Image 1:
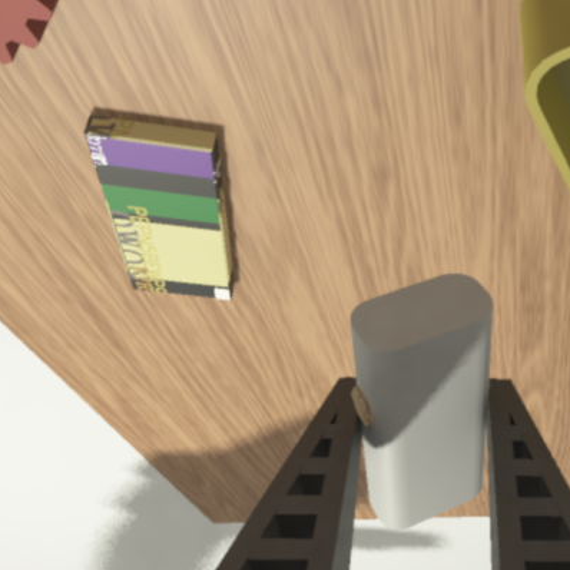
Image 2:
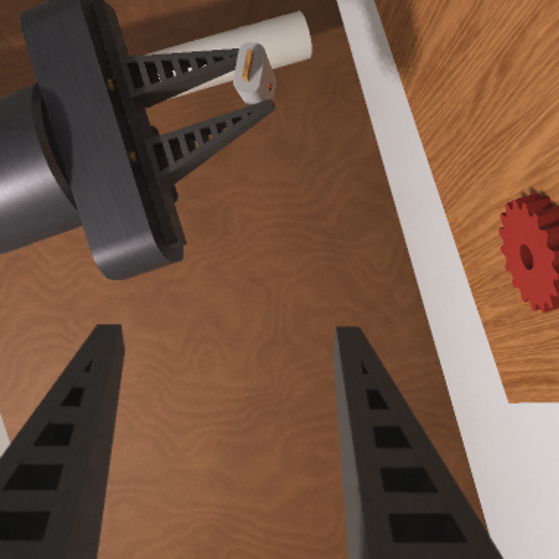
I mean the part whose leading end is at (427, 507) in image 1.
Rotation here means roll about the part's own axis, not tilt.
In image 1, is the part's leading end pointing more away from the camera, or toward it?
Away
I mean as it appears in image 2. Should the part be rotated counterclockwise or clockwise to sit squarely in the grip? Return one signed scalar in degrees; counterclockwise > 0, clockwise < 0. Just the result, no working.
29
